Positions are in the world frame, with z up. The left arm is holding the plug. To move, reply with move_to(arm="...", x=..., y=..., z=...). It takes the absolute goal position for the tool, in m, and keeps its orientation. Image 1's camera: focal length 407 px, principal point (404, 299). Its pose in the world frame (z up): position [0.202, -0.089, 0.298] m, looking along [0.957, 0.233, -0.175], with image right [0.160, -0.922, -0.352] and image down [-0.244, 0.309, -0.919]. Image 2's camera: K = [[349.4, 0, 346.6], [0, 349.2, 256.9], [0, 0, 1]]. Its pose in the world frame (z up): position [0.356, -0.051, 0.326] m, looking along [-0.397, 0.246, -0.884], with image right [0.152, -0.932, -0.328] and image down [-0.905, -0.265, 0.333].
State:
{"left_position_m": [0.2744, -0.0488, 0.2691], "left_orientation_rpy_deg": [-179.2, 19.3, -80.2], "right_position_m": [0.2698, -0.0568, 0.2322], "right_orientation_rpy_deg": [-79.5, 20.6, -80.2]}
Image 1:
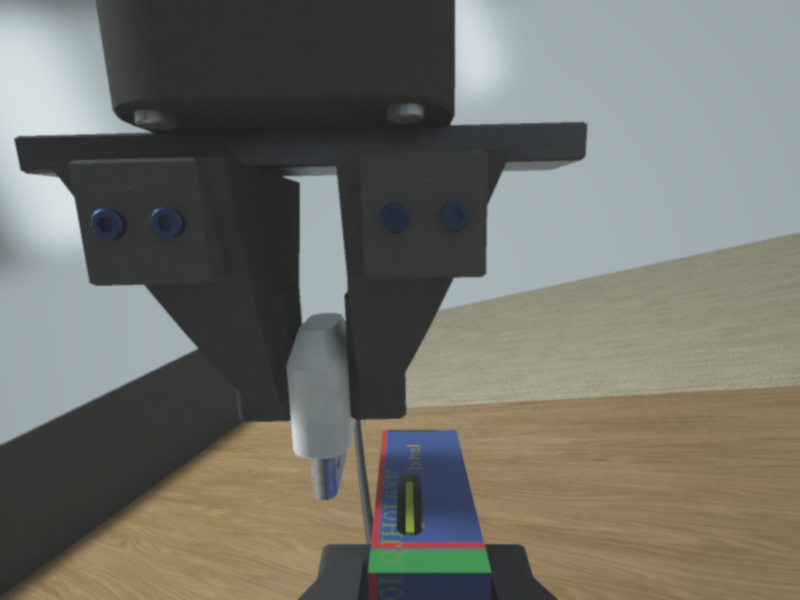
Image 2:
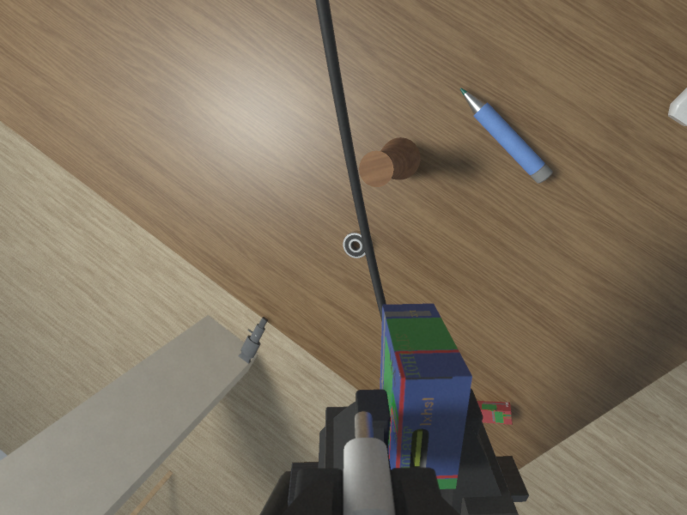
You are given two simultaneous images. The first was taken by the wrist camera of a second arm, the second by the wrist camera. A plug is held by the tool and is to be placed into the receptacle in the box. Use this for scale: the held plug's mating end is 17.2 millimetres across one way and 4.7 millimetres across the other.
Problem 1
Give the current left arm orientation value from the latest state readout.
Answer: [-179.2, 19.3, -80.2]
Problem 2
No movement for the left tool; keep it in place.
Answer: move_to(arm="left", x=0.2744, y=-0.0488, z=0.2691)
